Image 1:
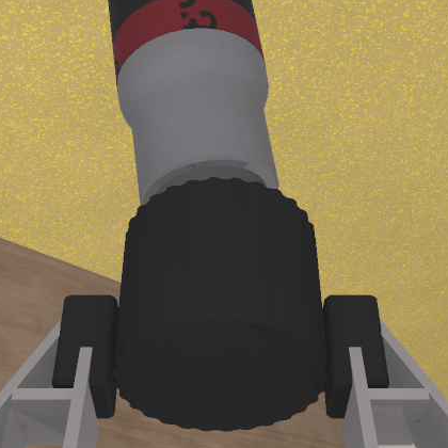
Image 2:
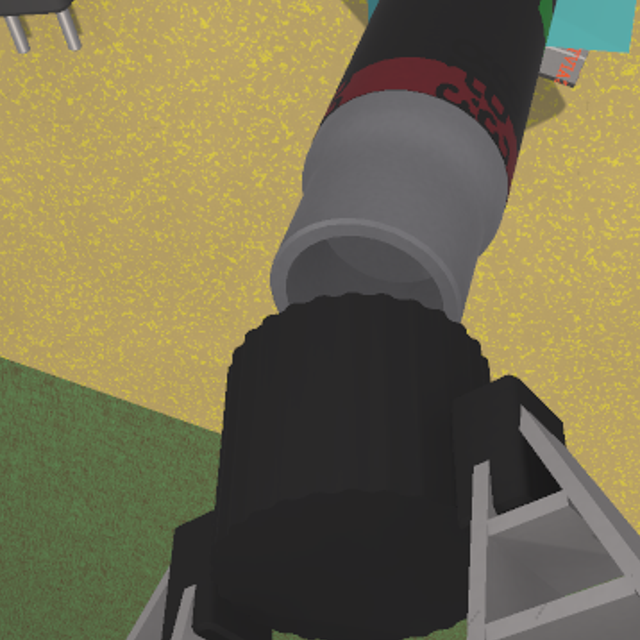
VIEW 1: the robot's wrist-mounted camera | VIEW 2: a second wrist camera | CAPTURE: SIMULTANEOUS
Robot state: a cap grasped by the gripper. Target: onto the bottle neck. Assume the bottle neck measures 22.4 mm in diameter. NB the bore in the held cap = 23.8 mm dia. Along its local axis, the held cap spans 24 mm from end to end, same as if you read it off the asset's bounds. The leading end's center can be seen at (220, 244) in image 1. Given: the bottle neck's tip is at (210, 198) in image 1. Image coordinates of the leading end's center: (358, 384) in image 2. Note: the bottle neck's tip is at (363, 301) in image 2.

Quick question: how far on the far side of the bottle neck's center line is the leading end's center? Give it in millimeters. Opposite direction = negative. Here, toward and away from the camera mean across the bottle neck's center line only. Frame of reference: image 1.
-3.4
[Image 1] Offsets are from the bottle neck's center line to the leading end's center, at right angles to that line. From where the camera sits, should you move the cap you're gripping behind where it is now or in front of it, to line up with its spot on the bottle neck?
Behind
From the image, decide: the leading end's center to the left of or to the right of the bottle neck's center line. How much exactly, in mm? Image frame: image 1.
0.5 mm right
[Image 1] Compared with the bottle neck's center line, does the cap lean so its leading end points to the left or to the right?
right
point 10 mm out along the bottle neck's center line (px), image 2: (342, 361)
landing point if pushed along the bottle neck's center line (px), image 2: (379, 322)
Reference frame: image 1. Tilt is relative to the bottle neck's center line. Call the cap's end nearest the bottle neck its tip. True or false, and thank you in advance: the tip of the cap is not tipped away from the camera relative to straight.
False
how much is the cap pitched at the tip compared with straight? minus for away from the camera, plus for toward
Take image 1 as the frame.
-13°
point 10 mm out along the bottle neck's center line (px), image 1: (218, 253)
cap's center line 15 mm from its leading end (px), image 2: (359, 499)
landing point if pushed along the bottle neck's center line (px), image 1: (211, 186)
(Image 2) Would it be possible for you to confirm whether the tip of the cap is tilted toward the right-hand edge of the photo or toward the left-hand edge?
It is tilted toward the left-hand edge.
